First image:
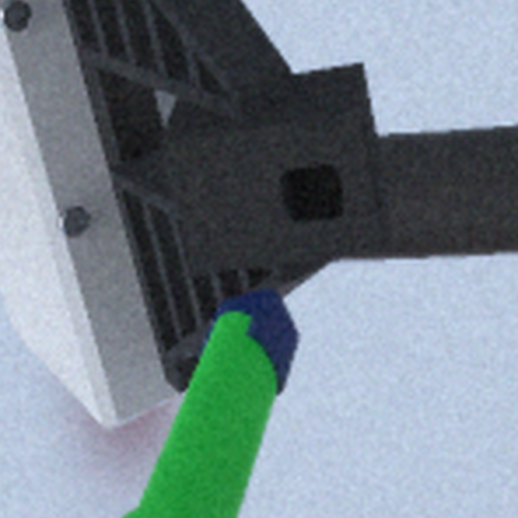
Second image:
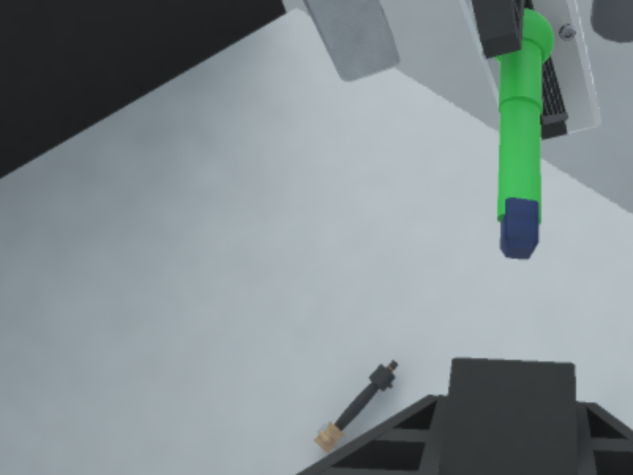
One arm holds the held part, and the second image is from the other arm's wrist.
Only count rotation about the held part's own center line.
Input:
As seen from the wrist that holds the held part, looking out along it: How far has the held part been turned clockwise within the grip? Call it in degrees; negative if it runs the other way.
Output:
-30

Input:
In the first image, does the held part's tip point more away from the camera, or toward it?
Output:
Away
